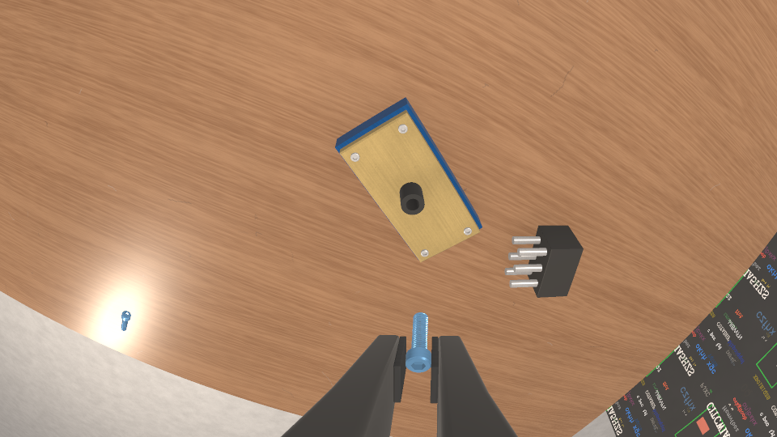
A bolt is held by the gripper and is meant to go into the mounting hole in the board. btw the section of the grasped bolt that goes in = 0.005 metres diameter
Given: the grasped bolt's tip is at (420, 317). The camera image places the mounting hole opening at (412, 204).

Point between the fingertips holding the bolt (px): (419, 352)
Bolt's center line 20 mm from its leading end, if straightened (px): (426, 364)
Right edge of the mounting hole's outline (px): (419, 203)
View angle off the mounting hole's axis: 31°
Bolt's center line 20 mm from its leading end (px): (418, 364)
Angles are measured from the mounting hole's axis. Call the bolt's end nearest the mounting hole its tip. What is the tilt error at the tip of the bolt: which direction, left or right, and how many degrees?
Right, 7°
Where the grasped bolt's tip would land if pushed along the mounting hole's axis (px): (406, 202)
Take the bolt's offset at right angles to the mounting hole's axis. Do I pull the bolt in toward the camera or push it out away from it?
Push it out away from the camera, 1.8 mm.
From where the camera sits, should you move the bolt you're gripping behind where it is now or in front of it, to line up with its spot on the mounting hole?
Behind
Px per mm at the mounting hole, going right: 2.1
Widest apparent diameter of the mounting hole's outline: 14 px
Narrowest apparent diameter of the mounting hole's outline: 12 px
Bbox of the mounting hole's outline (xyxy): [406, 198, 419, 210]
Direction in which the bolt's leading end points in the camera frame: [0.09, -0.53, 0.84]
